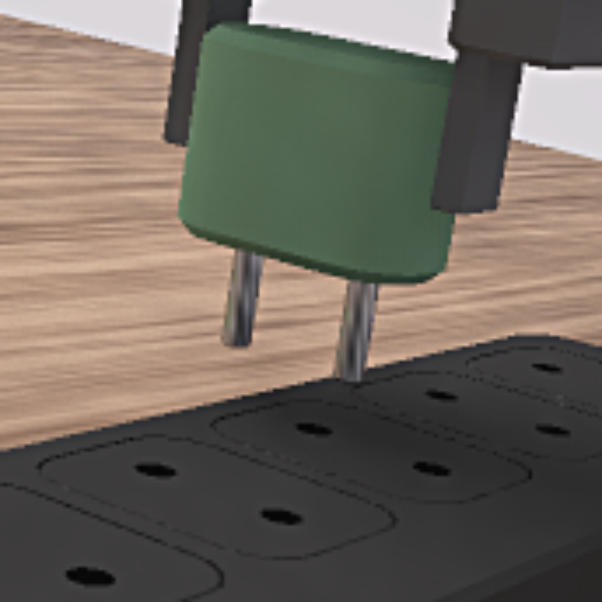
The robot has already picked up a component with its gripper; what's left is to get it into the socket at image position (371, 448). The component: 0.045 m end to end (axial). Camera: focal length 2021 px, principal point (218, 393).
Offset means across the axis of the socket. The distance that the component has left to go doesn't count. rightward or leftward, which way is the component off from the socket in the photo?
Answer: leftward

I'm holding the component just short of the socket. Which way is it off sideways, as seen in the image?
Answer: Left.

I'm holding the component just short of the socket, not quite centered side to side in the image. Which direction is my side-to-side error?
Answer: Leftward.

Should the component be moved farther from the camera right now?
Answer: No
